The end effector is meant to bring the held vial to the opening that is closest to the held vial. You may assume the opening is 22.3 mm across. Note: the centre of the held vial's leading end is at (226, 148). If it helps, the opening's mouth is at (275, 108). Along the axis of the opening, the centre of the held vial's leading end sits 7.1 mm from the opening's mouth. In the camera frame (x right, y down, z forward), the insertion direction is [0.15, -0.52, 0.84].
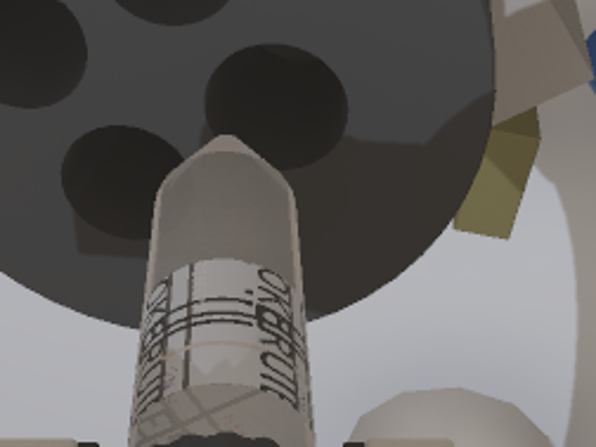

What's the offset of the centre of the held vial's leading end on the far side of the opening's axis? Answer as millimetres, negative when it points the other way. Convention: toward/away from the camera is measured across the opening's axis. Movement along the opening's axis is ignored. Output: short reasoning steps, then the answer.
Leading end at (226, 148), opening at (275, 108)
Gap along the axis ≈ 7.1 mm
Pushed straight in, it lands at (233, 124)
Its miss has a component of 26.2 px away from the camera
Scale that way ≈ 5.56 px/mm
Offset = 26.2 / 5.56 = 4.7 mm
So: +4.7
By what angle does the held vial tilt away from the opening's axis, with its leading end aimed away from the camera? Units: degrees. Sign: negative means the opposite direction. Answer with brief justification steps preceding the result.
If it were straight, the held vial would be seen about 33° from end-on
It's seen about 30° from end-on
Its tail end leans 33 - 30 = 3° toward the camera, so its leading end points away from the camera
So: +3
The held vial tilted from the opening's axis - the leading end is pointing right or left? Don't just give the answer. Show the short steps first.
Leading end at (226, 148)
50 mm back along its center line: (223, 370)
If it were straight, that would be at (159, 377)
The difference has a component of 59.9 px right
At about 8.83 px/mm, that's 59.9 / 8.83 = 6.8 mm
Its tail end leans asin(6.8 / 50) = 8° that way, so its leading end points left
So: Left
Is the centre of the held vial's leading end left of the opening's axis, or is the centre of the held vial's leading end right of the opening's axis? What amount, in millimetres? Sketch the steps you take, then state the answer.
Leading end at (226, 148), opening at (275, 108)
Gap along the axis ≈ 7.1 mm
Pushed straight in, it lands at (233, 124)
Its miss has a component of 36.8 px left
Scale that way ≈ 6.49 px/mm
Offset = 36.8 / 6.49 = 5.7 mm
So: Left, 5.7 mm
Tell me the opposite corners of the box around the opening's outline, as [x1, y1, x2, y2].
[204, 44, 347, 169]
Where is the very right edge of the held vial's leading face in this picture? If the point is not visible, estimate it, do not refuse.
(242, 151)
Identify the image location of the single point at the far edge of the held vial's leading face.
(223, 162)
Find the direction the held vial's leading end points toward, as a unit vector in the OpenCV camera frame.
[0.00, -0.50, 0.87]
